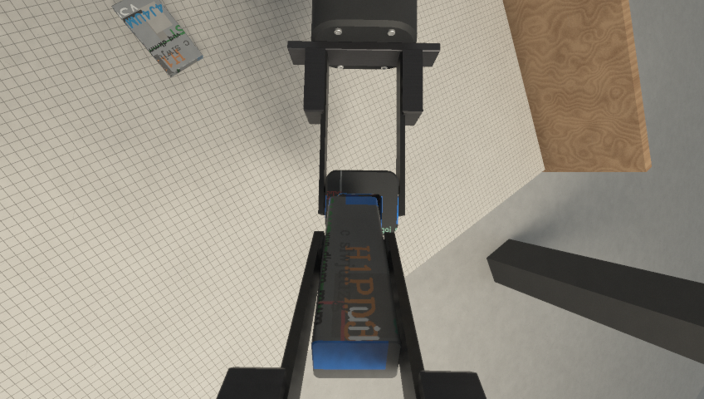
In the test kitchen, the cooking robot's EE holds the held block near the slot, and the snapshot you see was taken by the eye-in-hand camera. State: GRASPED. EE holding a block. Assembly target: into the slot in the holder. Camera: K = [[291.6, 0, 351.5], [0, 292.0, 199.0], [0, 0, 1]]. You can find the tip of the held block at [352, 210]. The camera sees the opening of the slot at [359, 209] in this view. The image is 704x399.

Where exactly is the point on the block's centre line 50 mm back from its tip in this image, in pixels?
[354, 272]
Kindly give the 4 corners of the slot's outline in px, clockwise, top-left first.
[336, 193], [382, 194], [381, 226], [336, 225]
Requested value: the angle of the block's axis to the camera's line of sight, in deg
31°
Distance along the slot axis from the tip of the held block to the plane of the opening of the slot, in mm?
Unclear when looking along the axis: probably 4 to 24 mm. A side view would settle it.
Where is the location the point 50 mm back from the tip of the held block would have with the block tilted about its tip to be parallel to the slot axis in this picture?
[353, 212]
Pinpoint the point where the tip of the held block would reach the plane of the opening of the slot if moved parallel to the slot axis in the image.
[352, 209]
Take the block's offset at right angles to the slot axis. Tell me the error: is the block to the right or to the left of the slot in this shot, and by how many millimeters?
To the left, 4.1 millimeters
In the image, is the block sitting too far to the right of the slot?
No
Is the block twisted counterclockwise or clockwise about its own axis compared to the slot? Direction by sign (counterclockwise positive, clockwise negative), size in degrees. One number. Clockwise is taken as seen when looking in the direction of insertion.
0
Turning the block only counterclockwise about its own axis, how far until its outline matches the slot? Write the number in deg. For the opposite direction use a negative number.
0
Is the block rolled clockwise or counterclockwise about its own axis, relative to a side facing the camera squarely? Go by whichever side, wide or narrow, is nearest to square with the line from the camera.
Clockwise
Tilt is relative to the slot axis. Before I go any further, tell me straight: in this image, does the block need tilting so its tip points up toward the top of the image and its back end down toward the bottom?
No
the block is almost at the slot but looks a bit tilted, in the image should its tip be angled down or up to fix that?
its tip should be angled down.
